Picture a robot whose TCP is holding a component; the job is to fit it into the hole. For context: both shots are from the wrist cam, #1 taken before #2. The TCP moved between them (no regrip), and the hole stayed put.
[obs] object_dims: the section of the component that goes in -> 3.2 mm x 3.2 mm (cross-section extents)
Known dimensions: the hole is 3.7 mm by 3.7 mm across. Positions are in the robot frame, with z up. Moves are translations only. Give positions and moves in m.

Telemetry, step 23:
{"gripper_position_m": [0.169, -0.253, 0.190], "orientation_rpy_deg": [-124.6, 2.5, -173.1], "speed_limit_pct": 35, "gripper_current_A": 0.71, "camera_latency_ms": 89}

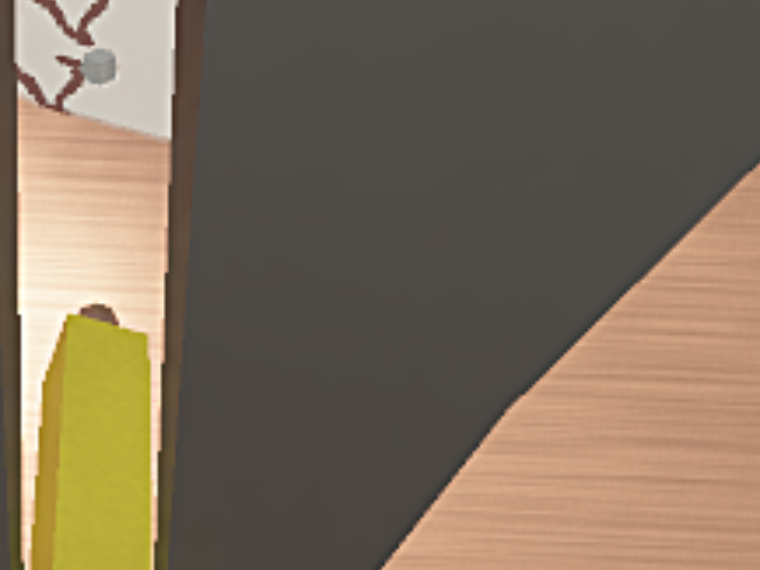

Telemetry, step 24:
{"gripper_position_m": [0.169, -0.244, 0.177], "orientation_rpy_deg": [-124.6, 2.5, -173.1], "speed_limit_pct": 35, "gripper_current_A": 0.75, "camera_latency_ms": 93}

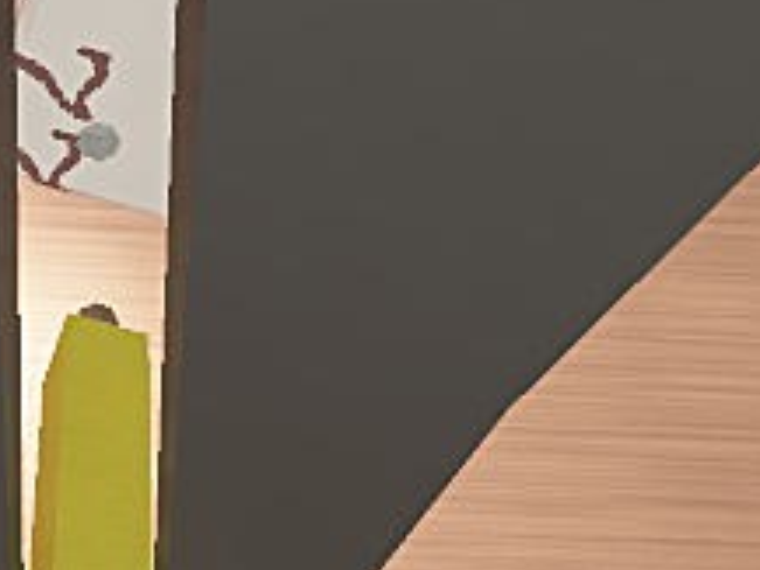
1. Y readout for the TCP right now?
-0.244 m
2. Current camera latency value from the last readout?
93 ms
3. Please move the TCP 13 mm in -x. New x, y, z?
[0.156, -0.244, 0.177]
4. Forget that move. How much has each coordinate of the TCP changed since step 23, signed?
[0.000, 0.009, -0.013]
